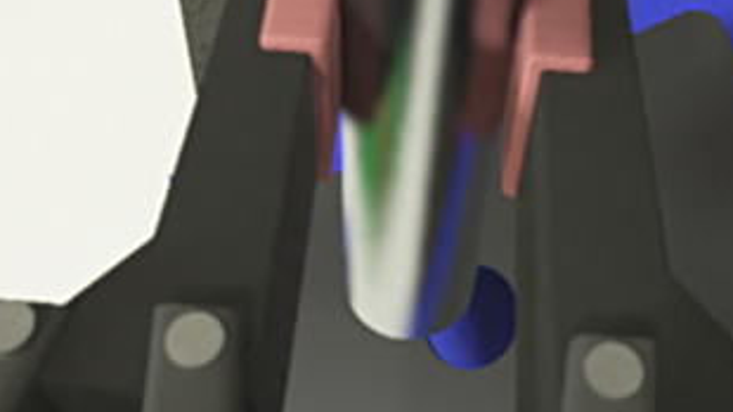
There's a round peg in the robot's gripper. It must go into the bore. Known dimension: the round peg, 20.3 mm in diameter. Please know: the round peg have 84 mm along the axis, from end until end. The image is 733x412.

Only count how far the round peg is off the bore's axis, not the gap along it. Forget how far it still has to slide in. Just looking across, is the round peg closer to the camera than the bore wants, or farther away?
closer

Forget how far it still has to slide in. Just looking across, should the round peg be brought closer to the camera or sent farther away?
farther away

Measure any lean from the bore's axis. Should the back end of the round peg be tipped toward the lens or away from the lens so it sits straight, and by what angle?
Away from the lens, 17°

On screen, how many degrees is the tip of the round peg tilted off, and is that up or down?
26°, down
